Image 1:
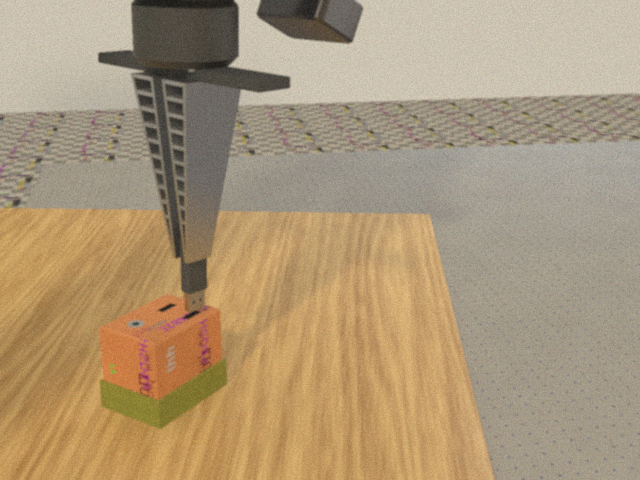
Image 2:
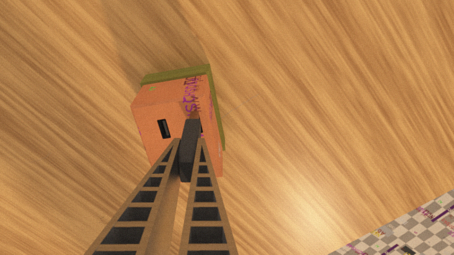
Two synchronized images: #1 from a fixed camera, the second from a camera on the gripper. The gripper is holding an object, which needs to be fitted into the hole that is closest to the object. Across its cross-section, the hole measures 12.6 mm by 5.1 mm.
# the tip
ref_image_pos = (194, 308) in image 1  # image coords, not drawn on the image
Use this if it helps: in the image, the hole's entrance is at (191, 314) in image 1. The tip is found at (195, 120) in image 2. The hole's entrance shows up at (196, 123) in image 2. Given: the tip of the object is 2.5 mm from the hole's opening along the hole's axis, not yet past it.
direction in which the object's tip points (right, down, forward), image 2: [-0.02, -0.44, 0.90]
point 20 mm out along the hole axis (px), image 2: (193, 142)
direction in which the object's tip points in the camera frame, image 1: [-0.02, 0.95, 0.32]
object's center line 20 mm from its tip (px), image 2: (192, 138)
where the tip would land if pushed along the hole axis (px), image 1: (195, 312)

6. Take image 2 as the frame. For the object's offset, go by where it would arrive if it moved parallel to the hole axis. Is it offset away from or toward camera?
Toward

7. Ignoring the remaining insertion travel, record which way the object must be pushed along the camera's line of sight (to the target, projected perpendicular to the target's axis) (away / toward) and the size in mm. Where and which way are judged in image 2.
Away, 3 mm

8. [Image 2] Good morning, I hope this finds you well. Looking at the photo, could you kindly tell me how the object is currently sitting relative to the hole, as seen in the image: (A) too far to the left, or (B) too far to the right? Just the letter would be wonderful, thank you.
A

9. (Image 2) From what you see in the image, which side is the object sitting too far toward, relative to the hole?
The left
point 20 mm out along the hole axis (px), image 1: (189, 283)
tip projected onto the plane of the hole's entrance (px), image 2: (195, 118)

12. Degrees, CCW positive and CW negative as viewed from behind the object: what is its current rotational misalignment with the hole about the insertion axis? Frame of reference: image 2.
-10.6°

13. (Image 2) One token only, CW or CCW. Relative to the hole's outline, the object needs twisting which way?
CCW

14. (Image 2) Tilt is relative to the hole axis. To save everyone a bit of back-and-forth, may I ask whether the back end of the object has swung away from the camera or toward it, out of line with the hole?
Toward

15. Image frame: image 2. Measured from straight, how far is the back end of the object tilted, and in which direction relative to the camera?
1.6°, toward the camera
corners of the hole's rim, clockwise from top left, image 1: (181, 317), (195, 310), (201, 312), (187, 319)

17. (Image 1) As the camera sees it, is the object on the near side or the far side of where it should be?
the far side

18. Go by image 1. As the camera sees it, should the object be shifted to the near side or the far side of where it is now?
the near side

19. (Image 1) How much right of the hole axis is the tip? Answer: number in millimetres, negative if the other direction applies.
2

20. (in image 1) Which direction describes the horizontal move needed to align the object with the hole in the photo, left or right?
Left
